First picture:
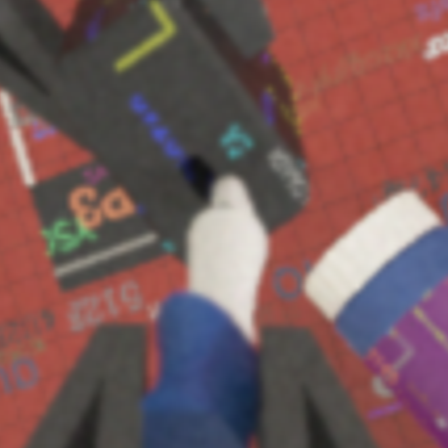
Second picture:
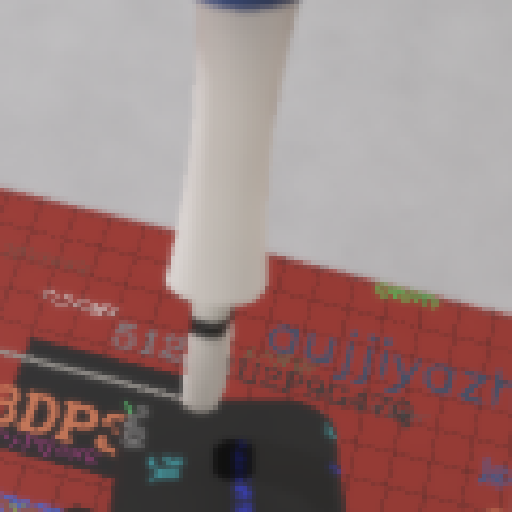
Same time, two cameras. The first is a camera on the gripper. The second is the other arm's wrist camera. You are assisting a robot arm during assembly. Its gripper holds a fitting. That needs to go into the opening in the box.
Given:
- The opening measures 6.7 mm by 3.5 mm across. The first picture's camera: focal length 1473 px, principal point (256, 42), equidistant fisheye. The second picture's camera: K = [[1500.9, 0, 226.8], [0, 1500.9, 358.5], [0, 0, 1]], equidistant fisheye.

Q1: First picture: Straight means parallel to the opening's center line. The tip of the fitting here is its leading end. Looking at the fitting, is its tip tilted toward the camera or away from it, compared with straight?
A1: toward
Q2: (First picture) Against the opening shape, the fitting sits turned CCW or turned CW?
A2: CW
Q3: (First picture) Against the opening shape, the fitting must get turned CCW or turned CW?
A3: CCW
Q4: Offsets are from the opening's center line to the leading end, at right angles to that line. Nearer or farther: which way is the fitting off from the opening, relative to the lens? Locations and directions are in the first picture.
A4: Farther
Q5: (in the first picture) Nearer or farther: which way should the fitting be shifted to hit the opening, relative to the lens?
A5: Nearer
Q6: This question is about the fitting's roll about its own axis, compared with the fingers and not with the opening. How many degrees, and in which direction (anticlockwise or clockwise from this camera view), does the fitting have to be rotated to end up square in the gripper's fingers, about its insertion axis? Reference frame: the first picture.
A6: 24°, clockwise
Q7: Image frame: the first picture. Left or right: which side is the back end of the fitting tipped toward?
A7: Left
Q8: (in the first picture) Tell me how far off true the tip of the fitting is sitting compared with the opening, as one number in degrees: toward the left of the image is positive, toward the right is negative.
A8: -4°
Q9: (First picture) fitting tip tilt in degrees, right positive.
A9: 4
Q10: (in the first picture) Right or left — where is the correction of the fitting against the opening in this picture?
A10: Left
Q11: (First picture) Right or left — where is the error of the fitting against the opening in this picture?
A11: Right
